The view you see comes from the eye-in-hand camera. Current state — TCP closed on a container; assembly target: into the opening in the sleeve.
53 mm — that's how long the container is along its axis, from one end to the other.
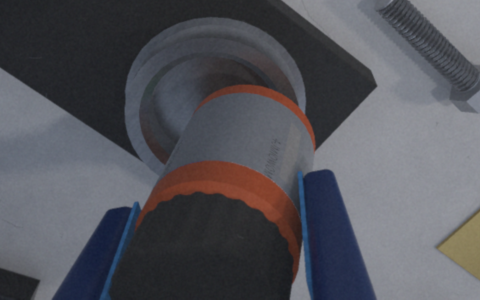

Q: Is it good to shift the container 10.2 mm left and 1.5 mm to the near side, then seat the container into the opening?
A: No. Swing the container's rear end 8° right and 4° to the near side, pivoting on its leading end. Then make that move, and slide it straight in.
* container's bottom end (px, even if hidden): x=252, y=137
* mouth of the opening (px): x=212, y=119
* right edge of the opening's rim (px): x=276, y=127
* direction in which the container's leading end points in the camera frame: [0.15, -0.39, 0.91]
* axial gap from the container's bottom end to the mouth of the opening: 3.8 mm
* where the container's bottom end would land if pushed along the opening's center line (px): x=252, y=130
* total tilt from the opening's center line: 9°
